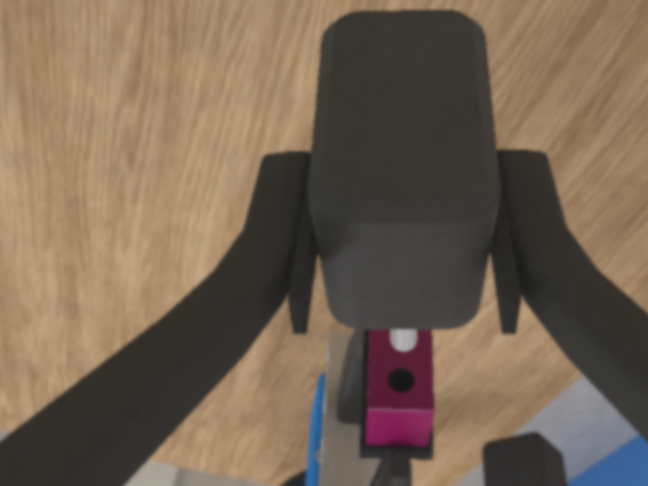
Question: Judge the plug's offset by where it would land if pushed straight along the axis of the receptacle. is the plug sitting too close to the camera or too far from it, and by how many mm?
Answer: too close to the camera, 6.2 mm
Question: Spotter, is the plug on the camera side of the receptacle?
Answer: Yes
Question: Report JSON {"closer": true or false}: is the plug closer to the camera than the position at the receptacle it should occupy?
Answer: {"closer": true}
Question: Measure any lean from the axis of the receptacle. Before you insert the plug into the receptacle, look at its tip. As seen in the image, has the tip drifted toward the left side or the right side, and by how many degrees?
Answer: The right side, 3.1 degrees
